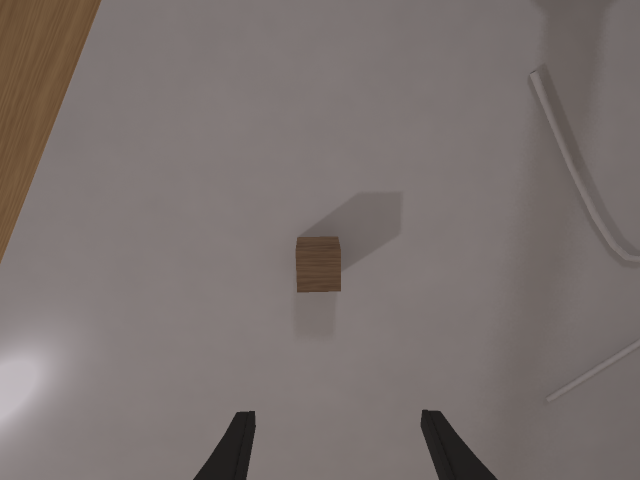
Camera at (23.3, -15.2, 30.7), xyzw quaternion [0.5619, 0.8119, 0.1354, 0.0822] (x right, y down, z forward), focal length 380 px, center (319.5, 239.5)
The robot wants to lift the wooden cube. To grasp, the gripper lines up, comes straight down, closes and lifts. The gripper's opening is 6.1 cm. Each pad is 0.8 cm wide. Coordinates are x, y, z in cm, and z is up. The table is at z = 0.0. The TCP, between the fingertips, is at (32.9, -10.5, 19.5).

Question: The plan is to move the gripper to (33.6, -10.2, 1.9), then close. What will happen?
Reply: It's held firmly, and lifts cleanly.
